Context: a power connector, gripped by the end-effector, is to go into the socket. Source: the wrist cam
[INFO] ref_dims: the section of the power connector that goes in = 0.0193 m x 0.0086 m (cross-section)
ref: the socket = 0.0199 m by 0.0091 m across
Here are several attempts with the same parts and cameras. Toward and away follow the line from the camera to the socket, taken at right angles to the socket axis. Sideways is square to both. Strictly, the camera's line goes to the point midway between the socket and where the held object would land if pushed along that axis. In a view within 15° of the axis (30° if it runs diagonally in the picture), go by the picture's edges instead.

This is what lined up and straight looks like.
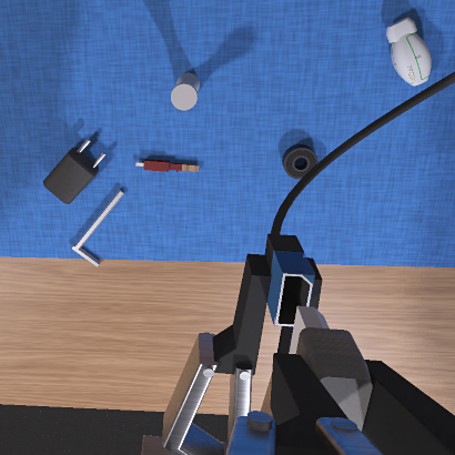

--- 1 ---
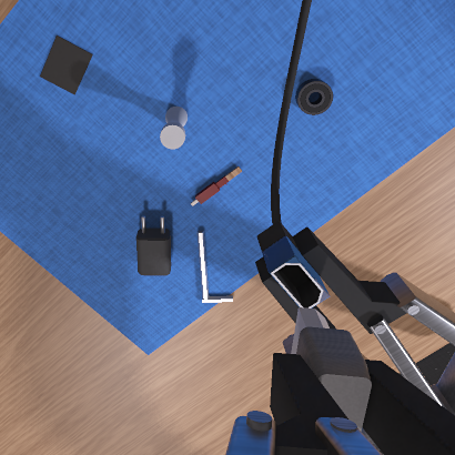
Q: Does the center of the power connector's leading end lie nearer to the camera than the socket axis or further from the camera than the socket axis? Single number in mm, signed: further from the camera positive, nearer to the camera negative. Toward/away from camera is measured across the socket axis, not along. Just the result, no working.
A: 1
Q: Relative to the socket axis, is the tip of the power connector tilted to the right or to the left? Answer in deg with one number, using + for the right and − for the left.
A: 0
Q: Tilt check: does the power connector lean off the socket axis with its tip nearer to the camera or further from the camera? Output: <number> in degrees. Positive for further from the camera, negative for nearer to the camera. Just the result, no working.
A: 2
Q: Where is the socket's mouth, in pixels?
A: (299, 285)
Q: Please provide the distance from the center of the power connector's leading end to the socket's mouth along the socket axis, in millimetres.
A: 26 mm
